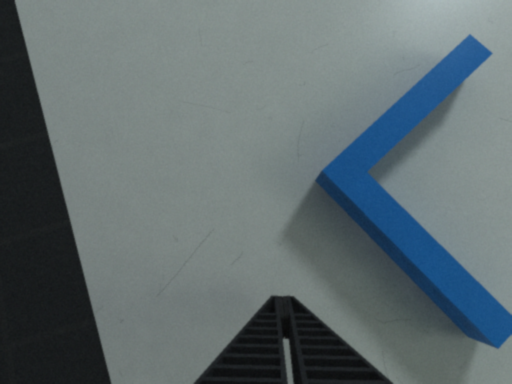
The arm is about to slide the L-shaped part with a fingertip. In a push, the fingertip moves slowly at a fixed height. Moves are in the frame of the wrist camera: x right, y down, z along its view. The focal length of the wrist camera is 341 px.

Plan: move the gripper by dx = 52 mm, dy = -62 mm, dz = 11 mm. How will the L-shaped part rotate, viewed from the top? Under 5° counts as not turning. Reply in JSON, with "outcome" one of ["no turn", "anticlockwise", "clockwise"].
{"outcome": "clockwise"}

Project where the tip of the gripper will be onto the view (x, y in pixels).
(382, 178)

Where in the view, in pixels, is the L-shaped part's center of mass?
(408, 180)

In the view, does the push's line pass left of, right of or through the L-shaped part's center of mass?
Left of it

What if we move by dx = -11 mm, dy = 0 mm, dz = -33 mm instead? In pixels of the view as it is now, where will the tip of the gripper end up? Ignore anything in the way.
(260, 335)

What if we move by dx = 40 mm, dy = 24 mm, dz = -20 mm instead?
(381, 379)

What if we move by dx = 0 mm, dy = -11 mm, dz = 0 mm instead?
(281, 283)

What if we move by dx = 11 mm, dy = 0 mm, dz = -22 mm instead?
(313, 323)

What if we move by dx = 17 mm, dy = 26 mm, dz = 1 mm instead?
(317, 359)
